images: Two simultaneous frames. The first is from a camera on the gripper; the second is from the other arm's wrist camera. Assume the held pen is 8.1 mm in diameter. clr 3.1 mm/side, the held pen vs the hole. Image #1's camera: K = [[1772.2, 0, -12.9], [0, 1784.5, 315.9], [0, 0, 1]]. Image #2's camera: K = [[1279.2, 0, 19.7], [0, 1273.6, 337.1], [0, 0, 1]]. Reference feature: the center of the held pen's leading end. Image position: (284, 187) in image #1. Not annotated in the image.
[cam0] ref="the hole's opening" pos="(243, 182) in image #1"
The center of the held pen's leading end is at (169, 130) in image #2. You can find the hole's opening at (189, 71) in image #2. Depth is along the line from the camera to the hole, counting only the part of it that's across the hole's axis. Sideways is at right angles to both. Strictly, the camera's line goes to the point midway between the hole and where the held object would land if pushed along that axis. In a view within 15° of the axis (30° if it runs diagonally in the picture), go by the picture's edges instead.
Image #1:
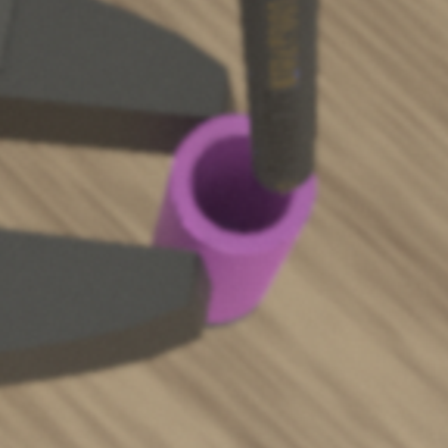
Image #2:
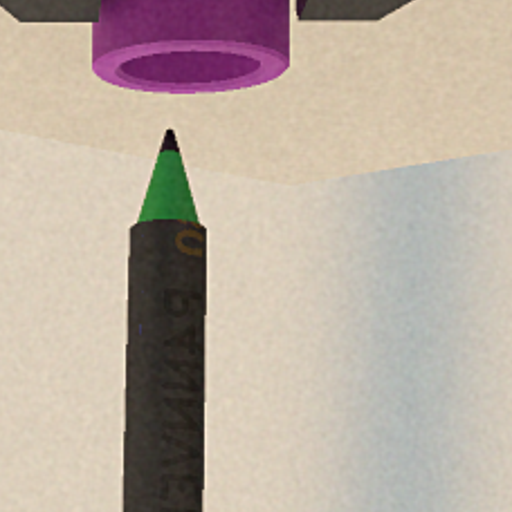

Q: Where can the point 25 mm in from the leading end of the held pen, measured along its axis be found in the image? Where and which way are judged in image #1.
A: (282, 125)
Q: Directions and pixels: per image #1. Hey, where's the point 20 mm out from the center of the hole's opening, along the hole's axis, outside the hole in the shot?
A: (262, 134)
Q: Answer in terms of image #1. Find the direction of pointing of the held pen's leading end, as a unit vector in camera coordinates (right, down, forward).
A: [0.17, 0.23, 0.96]
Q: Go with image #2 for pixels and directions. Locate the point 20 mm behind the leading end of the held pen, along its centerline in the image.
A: (166, 313)
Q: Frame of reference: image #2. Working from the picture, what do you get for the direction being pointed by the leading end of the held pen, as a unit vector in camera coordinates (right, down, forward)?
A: [0.04, -0.98, 0.20]
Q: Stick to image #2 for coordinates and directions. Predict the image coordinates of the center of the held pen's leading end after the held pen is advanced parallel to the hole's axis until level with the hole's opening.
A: (170, 83)
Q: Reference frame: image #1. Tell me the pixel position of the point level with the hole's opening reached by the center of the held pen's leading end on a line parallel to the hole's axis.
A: (279, 199)
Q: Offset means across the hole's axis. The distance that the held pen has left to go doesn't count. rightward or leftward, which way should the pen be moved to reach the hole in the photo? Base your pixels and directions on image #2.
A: rightward
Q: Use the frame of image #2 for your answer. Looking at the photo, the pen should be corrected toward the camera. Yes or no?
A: Yes
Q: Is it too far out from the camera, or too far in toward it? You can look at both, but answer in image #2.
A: Too far out from the camera, 5.0 mm.
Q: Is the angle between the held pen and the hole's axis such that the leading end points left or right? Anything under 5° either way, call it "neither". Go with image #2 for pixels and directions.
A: neither
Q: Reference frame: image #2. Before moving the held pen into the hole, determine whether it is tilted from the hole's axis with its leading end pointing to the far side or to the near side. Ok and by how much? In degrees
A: 9° to the far side
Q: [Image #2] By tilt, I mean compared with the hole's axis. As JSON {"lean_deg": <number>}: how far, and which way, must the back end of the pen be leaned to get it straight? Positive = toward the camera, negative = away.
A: {"lean_deg": -9}
